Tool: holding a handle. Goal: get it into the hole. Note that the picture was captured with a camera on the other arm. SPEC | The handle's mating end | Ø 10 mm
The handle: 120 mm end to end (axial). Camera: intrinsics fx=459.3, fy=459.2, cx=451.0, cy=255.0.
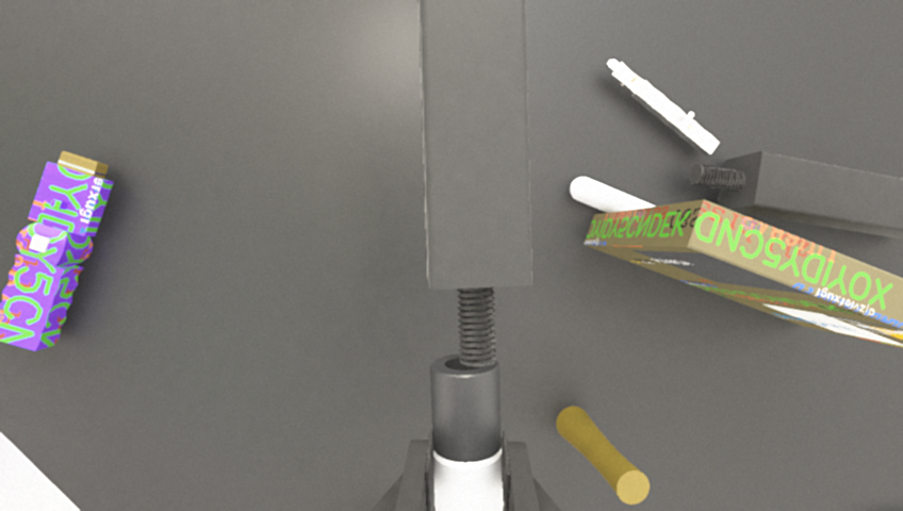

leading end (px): [477, 361]
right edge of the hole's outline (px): [484, 363]
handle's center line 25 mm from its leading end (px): [475, 267]
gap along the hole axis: 1.1 mm
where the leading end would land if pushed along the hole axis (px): [478, 365]
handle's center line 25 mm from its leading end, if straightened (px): [475, 267]
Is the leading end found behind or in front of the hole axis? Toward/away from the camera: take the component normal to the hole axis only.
in front
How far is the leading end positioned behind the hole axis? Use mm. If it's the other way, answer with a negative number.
-2.0
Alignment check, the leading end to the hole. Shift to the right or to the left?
left
